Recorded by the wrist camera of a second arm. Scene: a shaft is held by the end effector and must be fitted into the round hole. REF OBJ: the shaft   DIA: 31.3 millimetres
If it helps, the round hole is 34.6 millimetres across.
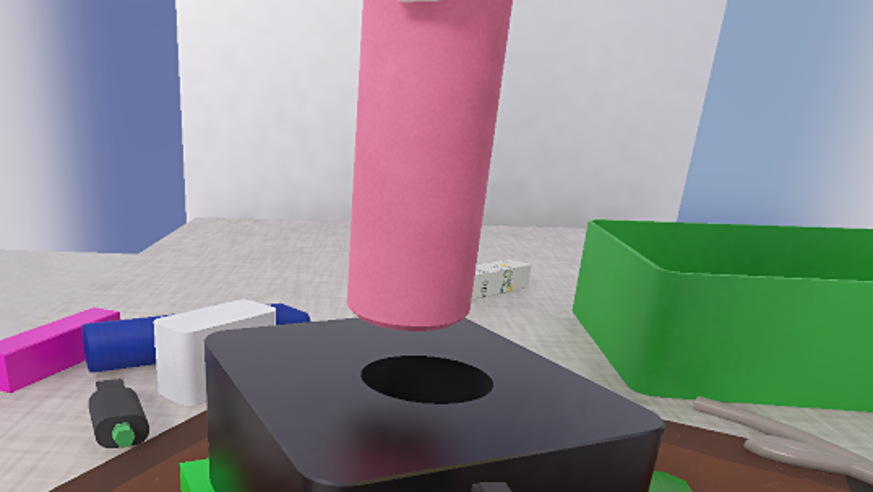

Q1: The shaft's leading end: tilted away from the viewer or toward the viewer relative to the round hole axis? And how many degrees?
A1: away, 3°
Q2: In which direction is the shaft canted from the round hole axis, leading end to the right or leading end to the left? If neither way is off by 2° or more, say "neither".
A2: neither
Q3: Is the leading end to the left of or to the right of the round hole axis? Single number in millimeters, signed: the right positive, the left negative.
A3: -6.4
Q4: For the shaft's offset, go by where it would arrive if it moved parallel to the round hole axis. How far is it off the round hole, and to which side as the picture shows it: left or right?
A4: 6.4 mm to the left
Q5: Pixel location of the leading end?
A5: (406, 312)
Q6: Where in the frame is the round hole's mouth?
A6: (426, 377)
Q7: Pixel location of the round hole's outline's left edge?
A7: (360, 372)
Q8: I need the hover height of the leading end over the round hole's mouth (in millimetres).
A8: 17.2 mm
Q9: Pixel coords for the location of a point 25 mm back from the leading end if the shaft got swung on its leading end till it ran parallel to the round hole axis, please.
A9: (415, 212)
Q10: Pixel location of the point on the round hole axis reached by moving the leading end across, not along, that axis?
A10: (432, 314)
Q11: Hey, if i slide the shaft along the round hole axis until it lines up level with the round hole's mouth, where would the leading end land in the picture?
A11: (401, 374)
